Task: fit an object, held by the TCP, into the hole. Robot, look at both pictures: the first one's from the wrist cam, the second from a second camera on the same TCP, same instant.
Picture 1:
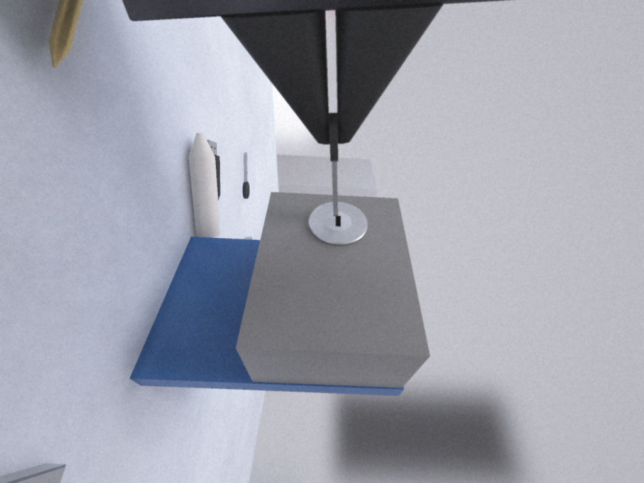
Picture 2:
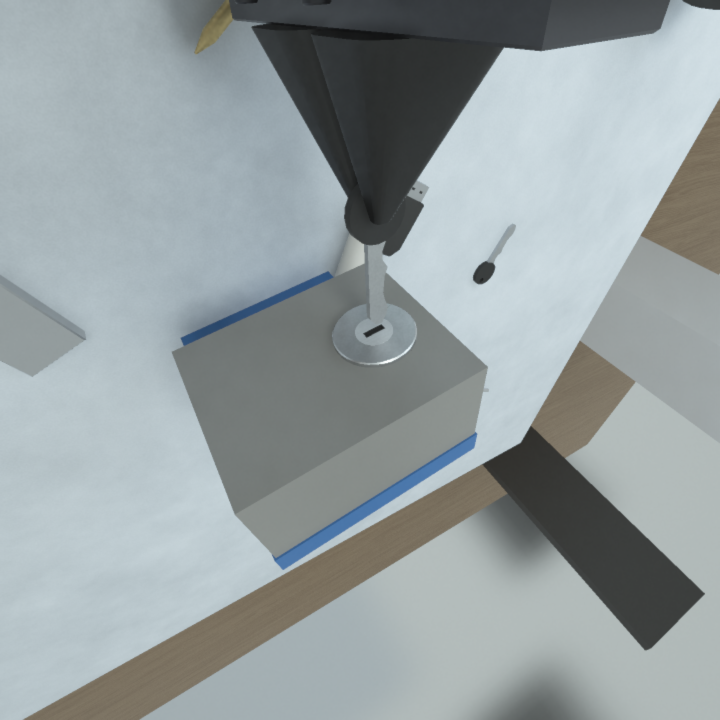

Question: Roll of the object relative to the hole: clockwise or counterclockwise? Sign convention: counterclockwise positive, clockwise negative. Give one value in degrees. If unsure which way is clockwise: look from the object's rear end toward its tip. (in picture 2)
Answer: 1

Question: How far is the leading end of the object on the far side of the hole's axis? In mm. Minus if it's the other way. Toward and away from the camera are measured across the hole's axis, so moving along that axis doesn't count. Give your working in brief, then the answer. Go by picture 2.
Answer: Picture 2: tip at (377, 322), hole at (374, 330)
Picture 1: tip at (335, 214), hole at (338, 221)
Let g be the gap along the axis, d the offset away from picture 2's camera, and s the offset to the right in picture 2
s ≈ 1.6 mm
In picture 2 it looks 2.9 mm out along the axis: 0.69 g + 0.72 d - 0.01 s = 2.9
In picture 1 it looks -1.5 mm across the axis (right is positive): -0.92 d + 0.39 s = -1.5
Solving: g = 1.8 mm, d = 2.3 mm
=> 2.3

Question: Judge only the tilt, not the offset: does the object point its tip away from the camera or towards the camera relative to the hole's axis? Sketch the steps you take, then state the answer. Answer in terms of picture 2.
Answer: If it were straight, the object would be seen about 45° from end-on
It's seen about 53° from end-on
Its rear end leans 53 - 45 = 8° away from the camera, so its tip points towards the camera
=> towards

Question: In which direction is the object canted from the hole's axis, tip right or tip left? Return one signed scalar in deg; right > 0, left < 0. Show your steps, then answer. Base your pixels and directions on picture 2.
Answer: Tip at (377, 322)
30 mm back along its center line: (376, 240)
If it were straight, that would be at (369, 248)
The difference has a component of 7.1 px right
At about 3.43 px/mm, that's 7.1 / 3.43 = 2.1 mm
Its rear end leans asin(2.1 / 30) = 4° that way, so its tip points left
=> -4
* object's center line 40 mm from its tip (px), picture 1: (333, 134)
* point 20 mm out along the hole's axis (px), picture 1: (341, 189)
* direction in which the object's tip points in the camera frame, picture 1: [0.04, 0.74, 0.67]
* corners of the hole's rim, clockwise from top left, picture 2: (362, 333), (381, 324), (385, 328), (366, 337)
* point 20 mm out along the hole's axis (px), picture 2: (368, 285)
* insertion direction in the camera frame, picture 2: [0.11, 0.64, 0.76]
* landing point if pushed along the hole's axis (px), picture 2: (378, 325)
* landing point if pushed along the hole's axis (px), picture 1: (335, 217)

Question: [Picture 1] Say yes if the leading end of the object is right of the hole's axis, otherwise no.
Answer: no

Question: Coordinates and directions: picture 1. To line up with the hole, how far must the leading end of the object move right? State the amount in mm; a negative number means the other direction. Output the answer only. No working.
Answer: 1.5
